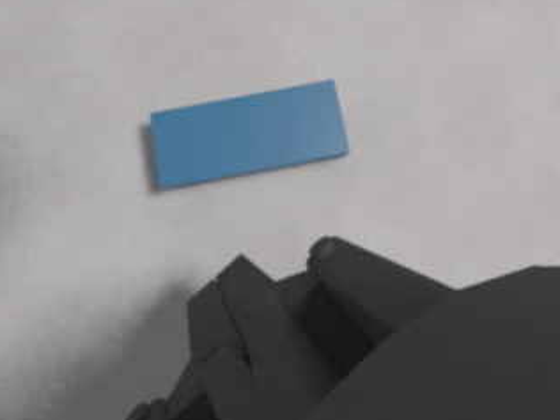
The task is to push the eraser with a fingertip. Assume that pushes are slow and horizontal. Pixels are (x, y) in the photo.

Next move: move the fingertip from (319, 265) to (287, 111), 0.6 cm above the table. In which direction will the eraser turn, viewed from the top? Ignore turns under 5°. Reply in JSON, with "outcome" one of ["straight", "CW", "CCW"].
{"outcome": "CCW"}
